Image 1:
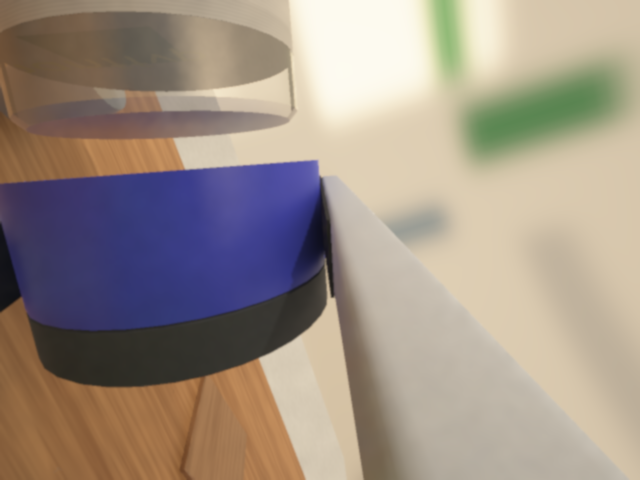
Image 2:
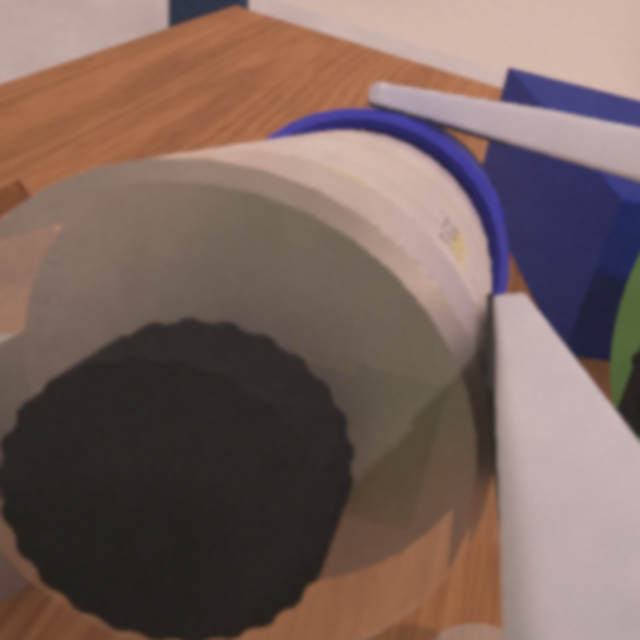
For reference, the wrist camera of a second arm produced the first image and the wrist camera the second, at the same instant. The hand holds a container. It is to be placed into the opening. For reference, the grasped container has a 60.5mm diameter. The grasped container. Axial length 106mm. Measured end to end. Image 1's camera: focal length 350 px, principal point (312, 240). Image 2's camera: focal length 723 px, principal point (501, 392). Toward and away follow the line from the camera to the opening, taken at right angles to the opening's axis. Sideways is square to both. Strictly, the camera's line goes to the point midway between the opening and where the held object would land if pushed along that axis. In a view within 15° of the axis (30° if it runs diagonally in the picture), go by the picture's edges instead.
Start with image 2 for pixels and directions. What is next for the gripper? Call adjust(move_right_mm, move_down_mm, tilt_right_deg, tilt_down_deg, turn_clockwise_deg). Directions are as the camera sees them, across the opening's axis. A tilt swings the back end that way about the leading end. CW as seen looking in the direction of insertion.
adjust(-0.2, 0.5, 0, 0, 0)
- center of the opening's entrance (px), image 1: (177, 170)
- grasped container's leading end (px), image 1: (173, 128)
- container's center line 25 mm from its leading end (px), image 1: (155, 13)
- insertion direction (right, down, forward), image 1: [0.07, 0.97, 0.22]
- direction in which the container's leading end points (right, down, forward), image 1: [0.07, 0.97, 0.23]
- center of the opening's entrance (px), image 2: (364, 264)
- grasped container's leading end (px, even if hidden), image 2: (357, 270)
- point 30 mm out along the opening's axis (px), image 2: (340, 293)
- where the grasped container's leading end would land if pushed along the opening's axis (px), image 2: (364, 262)
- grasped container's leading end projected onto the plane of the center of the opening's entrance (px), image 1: (179, 170)
